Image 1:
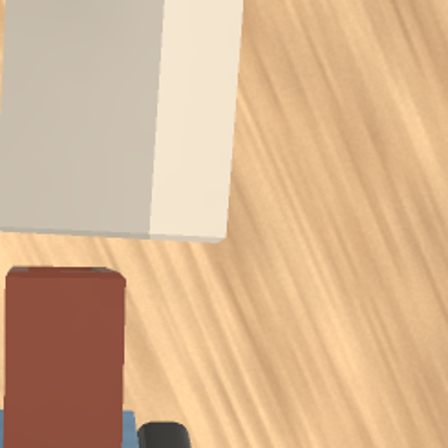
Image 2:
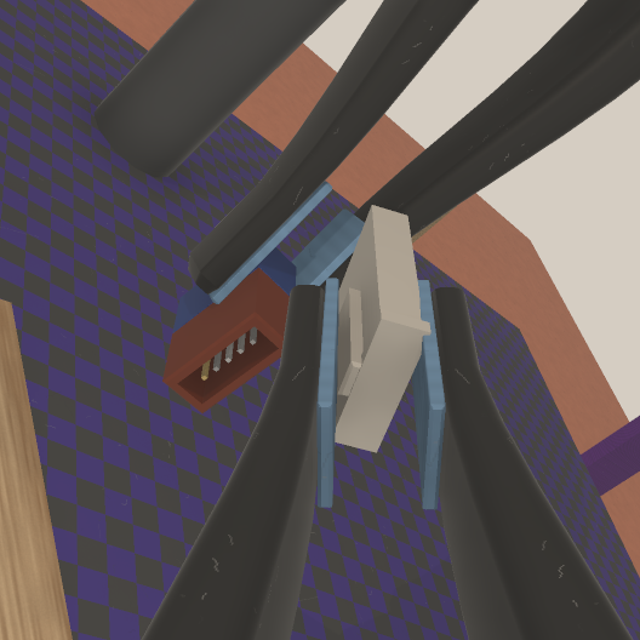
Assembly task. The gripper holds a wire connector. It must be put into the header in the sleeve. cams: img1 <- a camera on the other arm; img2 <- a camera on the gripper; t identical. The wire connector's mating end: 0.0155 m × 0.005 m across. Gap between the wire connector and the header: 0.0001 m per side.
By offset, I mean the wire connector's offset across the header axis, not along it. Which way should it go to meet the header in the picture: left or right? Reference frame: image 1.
Left
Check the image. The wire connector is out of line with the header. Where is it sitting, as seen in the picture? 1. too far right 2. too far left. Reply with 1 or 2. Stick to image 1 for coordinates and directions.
1
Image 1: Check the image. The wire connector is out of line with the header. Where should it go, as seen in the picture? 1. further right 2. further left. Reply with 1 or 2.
2
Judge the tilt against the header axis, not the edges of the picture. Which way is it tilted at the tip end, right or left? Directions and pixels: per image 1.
left
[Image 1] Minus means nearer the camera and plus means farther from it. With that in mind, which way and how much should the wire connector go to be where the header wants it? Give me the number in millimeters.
+28 mm
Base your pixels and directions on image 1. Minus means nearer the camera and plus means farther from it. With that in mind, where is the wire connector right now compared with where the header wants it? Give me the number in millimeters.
-28 mm
